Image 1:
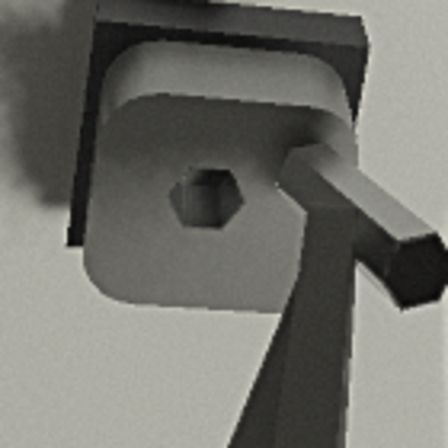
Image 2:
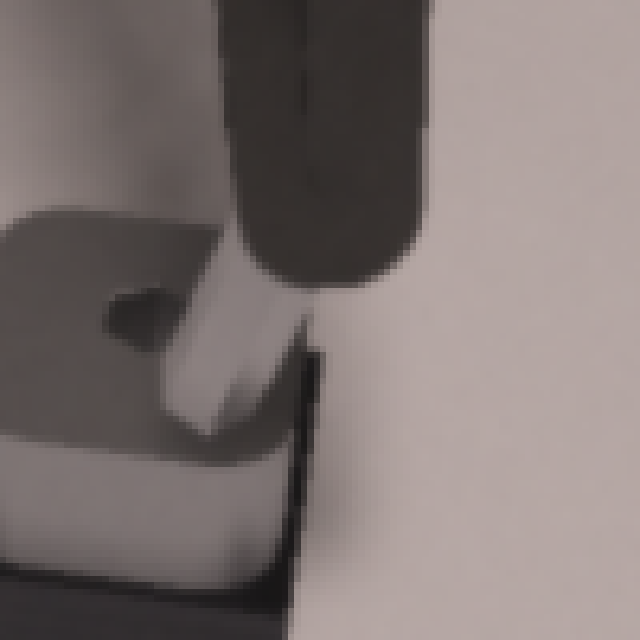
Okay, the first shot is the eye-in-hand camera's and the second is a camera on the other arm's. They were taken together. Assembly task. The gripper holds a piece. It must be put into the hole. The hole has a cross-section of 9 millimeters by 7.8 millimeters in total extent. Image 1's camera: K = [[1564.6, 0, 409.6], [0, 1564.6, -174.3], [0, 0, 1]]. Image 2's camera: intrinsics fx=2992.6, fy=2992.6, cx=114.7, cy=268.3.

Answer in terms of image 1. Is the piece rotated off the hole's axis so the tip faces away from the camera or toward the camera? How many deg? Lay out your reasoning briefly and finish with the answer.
Tip at (308, 175)
30 mm back along its center line: (413, 267)
If it were straight, that would be at (335, 329)
The difference has a component of 40.0 px toward the camera
At about 8.66 px/mm, that's 40.0 / 8.66 = 4.6 mm
Its rear end leans asin(4.6 / 30) = 9° that way, so its tip points away from the camera
So: Away, 9°
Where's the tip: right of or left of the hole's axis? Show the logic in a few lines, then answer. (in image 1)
Tip at (308, 175), hole at (206, 199)
Gap along the axis ≈ 2.4 mm
Pushed straight in, it lands at (306, 165)
Its miss has a component of 103.1 px right
Scale that way ≈ 8.52 px/mm
Offset = 103.1 / 8.52 = 12.1 mm
So: Right
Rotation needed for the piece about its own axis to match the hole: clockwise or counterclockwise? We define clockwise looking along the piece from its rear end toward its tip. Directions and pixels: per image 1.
Clockwise
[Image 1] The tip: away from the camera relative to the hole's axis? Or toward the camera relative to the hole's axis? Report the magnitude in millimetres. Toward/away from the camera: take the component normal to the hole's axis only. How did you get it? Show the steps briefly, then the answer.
Image 1: tip at (308, 175), hole at (206, 199)
Image 2: tip at (204, 391), hole at (152, 318)
Let g be the gap along the axis, d the offset away from image 1's camera, and s the offset to the right in image 1
s ≈ 12.1 mm
In image 1 it looks -1.7 mm out along the axis: 0.51 g + 0.86 d - 0.05 s = -1.7
In image 2 it looks -5.6 mm out along the axis: 0.76 g - 0.12 d - 0.64 s = -5.6
Solving: g = 2.4 mm, d = -2.7 mm
So: Toward, 2.7 mm
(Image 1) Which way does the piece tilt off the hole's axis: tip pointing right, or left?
Left
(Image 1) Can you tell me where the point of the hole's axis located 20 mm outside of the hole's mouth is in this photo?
(211, 297)
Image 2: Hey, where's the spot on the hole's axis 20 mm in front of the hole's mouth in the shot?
(169, 131)
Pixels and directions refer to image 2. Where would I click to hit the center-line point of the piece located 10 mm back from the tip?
(238, 326)
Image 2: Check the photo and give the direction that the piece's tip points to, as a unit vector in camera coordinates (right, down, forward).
[-0.24, 0.55, 0.80]
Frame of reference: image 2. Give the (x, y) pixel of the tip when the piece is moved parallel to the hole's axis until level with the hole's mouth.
(202, 413)
